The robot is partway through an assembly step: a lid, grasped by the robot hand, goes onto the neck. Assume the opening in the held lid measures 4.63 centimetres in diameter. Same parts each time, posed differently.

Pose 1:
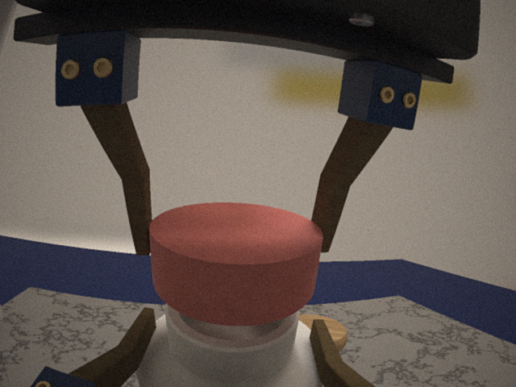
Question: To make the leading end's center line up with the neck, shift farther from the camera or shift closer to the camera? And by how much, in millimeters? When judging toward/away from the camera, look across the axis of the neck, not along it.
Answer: 0.3 mm closer
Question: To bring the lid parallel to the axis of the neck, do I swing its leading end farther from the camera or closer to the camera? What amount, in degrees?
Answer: 0 degrees
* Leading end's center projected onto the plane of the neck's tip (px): [233, 303]

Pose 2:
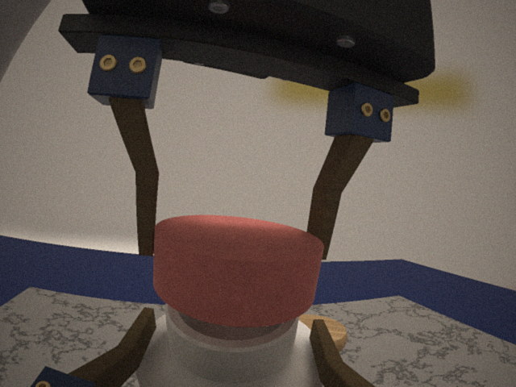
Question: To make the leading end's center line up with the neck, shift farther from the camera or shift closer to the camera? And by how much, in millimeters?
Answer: 0.6 mm farther
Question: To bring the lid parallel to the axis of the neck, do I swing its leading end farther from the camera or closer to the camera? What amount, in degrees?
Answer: 7 degrees farther
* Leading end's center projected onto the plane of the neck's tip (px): [233, 304]

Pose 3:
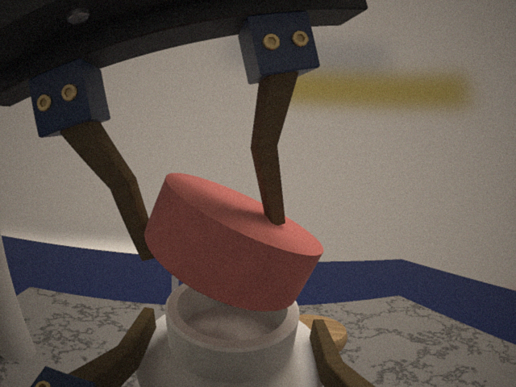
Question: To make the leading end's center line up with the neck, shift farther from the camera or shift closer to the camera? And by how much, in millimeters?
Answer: 0.5 mm closer
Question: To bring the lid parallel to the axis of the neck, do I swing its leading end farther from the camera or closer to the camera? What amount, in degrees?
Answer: 3 degrees farther
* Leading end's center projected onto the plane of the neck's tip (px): [222, 302]

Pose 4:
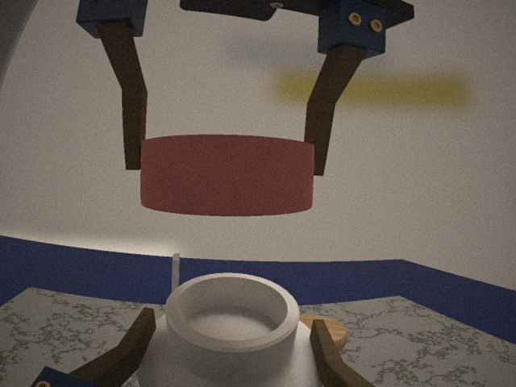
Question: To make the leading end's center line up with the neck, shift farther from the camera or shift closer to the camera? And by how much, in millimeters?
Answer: 3.3 mm closer
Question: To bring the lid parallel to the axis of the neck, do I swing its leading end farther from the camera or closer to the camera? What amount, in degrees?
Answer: 8 degrees farther
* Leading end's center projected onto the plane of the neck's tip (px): [223, 297]

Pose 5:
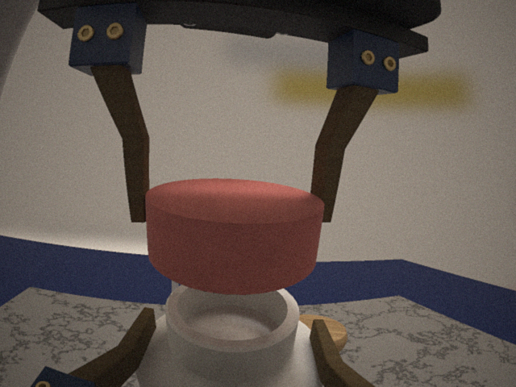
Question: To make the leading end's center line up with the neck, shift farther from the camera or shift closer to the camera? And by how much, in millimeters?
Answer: 0.4 mm closer
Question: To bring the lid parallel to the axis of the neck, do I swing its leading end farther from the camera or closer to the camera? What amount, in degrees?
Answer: 0 degrees
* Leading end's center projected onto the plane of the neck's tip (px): [230, 303]

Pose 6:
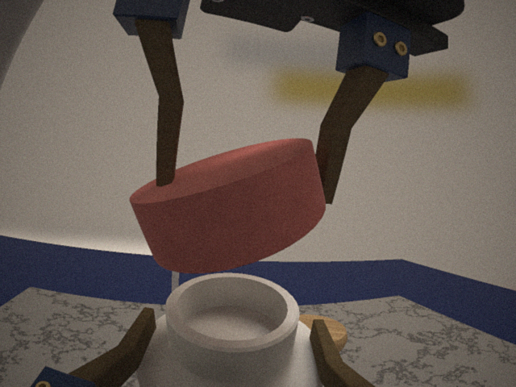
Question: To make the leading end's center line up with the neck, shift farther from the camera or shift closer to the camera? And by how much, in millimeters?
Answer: 2.3 mm farther
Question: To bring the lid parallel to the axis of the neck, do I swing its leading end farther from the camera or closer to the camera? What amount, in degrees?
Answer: 3 degrees closer
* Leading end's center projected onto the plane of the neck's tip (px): [233, 307]

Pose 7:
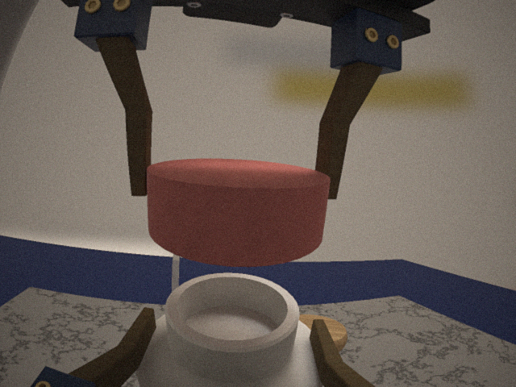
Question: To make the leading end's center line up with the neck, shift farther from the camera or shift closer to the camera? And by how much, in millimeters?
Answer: 0.0 mm
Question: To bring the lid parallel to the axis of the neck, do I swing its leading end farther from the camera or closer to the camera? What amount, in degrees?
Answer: 0 degrees
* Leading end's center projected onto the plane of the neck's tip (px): [232, 303]
